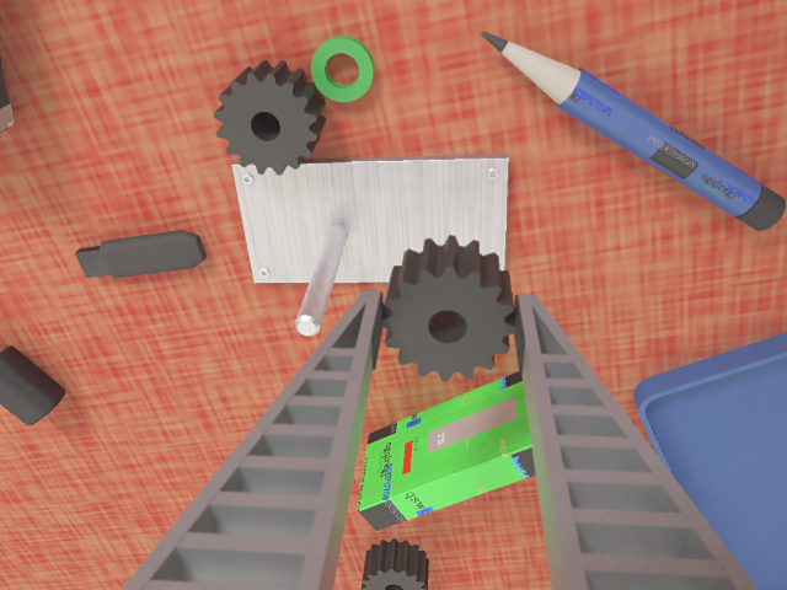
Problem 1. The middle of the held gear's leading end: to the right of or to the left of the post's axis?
Right

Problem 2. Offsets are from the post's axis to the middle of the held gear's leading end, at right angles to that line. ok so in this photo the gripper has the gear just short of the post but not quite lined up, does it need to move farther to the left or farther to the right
farther to the left

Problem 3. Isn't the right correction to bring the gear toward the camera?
No

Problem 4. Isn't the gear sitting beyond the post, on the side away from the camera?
No

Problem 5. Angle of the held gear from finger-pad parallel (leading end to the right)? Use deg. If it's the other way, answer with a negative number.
1

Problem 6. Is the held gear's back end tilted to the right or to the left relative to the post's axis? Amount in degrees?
Left, 2 deg

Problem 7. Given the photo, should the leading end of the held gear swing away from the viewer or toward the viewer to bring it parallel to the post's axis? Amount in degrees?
Toward, 2 deg

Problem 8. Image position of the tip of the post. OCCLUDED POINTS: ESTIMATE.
[306, 328]

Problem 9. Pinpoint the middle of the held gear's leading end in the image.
[449, 291]

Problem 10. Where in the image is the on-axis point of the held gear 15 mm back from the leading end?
[447, 318]

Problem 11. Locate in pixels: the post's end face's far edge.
[305, 335]

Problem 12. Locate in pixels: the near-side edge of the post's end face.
[307, 320]

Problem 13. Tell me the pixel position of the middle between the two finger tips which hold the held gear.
[448, 309]

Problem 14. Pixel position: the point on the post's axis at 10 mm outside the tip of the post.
[300, 347]

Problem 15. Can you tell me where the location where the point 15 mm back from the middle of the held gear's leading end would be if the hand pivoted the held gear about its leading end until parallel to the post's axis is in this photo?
[449, 321]

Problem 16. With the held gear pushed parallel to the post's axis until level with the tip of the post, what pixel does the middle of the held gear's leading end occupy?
[449, 284]
